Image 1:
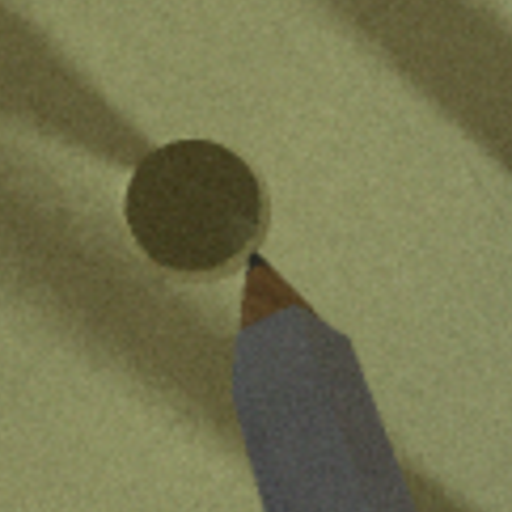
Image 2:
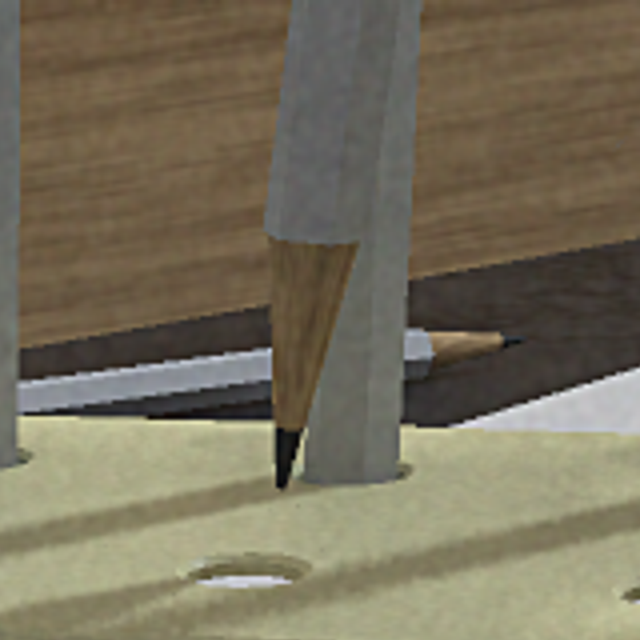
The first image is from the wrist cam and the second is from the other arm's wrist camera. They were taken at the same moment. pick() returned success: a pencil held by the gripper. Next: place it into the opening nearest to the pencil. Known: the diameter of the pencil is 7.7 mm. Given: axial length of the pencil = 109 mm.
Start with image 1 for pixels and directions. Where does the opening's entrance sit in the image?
(194, 209)
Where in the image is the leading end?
(254, 257)
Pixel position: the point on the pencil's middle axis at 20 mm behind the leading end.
(294, 377)
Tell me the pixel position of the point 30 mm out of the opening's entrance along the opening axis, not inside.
(233, 339)
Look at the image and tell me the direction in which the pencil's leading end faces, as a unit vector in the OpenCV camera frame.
[-0.21, -0.52, 0.83]
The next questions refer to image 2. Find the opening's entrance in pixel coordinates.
(244, 569)
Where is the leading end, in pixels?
(281, 488)
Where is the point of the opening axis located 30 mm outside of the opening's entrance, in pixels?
(257, 149)
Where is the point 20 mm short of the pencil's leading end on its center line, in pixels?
(318, 209)
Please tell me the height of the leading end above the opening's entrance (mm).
5.3
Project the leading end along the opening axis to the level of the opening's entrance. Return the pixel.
(278, 558)
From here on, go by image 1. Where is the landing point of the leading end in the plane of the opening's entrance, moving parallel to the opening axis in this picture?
(247, 236)
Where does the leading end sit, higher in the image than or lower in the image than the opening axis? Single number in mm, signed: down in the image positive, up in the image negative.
2.0
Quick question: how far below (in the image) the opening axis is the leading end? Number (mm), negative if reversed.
2.0
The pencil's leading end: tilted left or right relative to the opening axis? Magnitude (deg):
1.0° left
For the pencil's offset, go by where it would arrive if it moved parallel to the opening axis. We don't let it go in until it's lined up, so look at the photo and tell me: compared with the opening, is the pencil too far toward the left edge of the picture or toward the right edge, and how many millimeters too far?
Toward the right edge, 3.4 mm
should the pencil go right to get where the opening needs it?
no
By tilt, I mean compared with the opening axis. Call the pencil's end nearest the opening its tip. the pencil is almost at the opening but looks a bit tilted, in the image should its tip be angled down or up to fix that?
its tip should be angled down.
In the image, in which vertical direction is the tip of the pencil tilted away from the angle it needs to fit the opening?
Up
